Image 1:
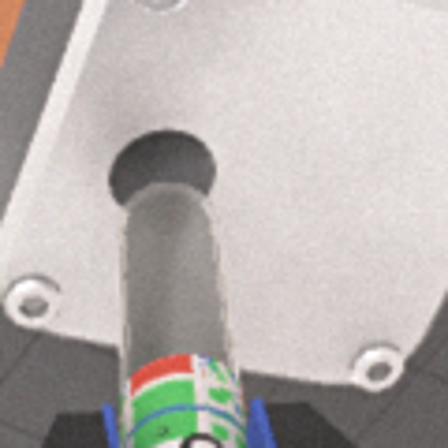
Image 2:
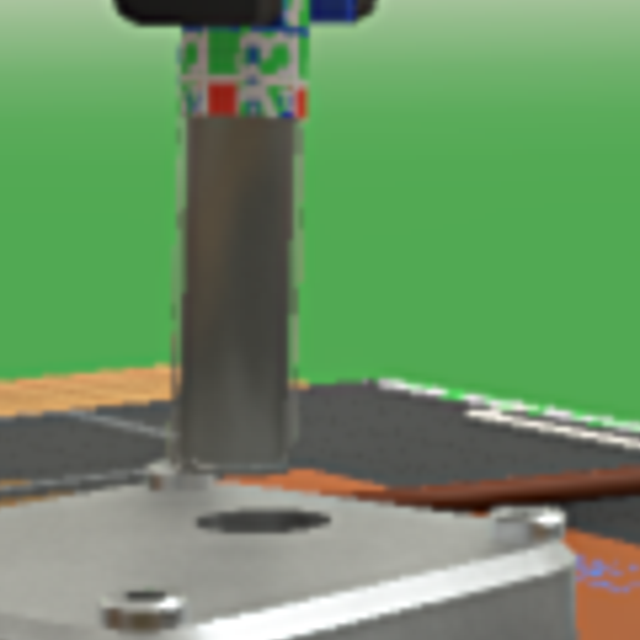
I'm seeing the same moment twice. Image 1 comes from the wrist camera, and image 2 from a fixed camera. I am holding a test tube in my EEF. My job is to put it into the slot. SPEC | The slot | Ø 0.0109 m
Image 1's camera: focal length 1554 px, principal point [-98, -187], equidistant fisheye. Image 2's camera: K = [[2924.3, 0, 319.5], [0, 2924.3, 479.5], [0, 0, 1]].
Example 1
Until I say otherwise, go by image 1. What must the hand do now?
Tilt the test tube's rear end 5° to the right and 2° further from the camera, pivoting on its tip. Shift the test tube 0.1 cm to the right and 0.3 cm nearer to the camera. Then slide it straight in.
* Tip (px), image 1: [166, 220]
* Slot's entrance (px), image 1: [162, 176]
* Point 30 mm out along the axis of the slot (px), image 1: [214, 364]
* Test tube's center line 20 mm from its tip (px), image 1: [177, 344]
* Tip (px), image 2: [230, 471]
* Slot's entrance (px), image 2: [263, 521]
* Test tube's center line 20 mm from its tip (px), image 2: [238, 218]
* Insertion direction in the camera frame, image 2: [0.02, 0.99, 0.16]
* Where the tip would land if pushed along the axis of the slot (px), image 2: [231, 518]
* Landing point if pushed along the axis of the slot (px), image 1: [161, 199]
